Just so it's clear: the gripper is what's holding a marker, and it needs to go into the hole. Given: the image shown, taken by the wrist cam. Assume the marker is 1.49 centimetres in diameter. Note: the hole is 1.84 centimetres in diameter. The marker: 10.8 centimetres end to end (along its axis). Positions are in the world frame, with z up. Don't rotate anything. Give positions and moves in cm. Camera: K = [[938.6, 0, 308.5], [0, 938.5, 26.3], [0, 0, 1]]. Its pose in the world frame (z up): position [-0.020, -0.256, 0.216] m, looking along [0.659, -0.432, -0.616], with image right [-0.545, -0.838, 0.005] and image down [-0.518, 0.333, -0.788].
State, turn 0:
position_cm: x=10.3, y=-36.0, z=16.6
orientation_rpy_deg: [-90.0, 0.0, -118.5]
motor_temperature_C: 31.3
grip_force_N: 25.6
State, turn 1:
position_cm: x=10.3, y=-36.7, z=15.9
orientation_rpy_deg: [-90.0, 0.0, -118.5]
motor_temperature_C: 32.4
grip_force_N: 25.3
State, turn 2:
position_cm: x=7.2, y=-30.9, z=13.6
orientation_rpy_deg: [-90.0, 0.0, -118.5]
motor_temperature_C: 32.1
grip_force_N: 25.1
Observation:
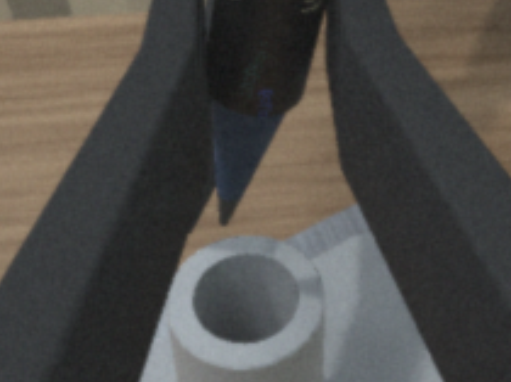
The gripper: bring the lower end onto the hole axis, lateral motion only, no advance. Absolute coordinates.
x=6.8, y=-31.0, z=13.6
